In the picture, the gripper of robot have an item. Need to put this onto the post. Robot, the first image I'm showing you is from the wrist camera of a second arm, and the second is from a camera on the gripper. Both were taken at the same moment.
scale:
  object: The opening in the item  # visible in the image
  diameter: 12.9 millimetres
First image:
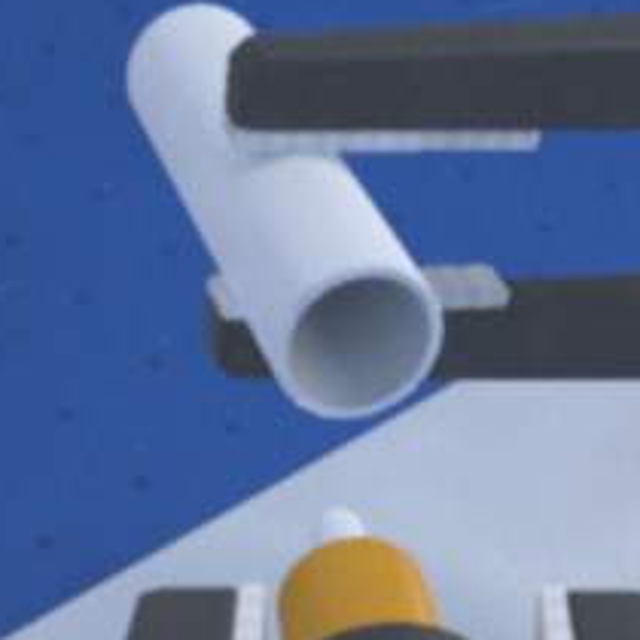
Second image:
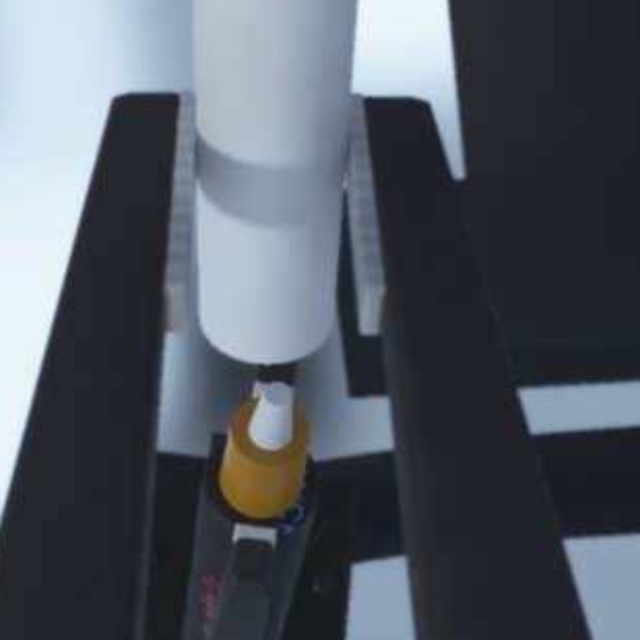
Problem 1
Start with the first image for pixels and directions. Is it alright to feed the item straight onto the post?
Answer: No. Swing the item's rear end 9 degrees to the right and 7 degrees further from the camera, pivoting on its leading end. Shift the item 5.7 mm to the left and 1.9 mm further from the camera. Then guide it straight on.
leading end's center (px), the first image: (360, 344)
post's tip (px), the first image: (336, 529)
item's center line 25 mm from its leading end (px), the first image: (278, 210)
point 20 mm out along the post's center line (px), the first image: (306, 404)
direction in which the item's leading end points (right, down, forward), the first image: [0.32, 0.65, -0.69]
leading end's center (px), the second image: (266, 317)
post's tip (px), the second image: (277, 393)
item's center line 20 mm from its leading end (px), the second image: (270, 177)
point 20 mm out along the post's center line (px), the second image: (294, 305)
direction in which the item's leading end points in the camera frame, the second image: [-0.03, 0.76, 0.64]
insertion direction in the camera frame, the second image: [-0.10, 0.63, 0.77]
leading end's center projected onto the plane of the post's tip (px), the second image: (249, 424)
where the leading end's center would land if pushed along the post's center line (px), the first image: (403, 489)
